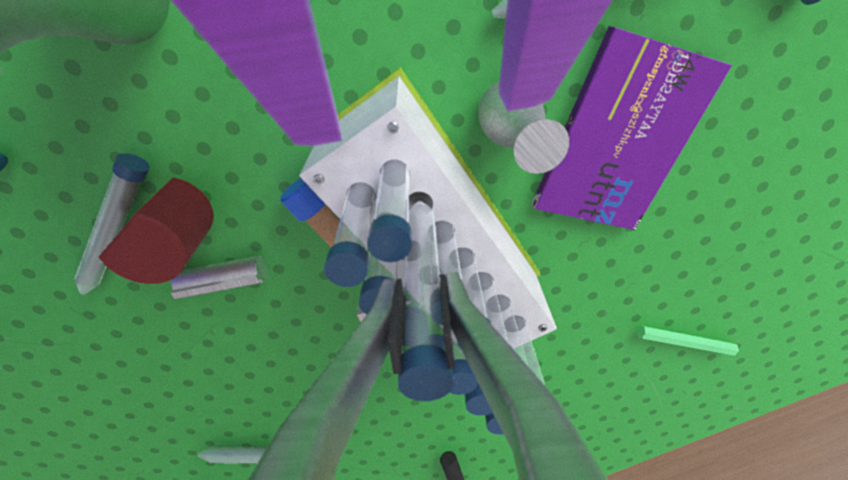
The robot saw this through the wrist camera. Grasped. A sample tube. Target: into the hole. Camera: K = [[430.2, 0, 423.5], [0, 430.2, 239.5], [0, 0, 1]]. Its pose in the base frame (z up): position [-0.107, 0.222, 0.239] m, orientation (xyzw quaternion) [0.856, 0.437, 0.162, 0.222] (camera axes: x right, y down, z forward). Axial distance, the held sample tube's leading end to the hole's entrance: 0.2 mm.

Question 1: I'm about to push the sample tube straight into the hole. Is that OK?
Yes. It's lined up and straight, so guide it straight in.
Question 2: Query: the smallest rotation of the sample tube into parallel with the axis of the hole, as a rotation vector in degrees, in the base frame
[0, 0, 0]
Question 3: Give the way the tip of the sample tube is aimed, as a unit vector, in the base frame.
[0.01, 0.07, -1.00]
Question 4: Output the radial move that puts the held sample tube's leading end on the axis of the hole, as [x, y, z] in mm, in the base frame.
[-0.1, -0.2, 0.0]
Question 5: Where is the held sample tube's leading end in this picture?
(419, 204)
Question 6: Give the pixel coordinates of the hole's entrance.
(419, 204)
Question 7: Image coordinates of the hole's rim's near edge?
(418, 191)
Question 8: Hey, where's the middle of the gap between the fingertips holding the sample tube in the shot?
(422, 290)
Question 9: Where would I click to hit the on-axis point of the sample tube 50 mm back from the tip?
(422, 279)
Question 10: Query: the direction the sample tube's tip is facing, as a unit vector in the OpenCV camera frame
[-0.03, -0.55, 0.83]
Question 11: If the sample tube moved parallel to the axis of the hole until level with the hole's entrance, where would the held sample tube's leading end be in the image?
(419, 204)
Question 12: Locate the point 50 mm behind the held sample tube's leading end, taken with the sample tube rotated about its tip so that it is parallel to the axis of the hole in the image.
(422, 280)
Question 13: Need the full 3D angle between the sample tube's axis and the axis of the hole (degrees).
0 degrees
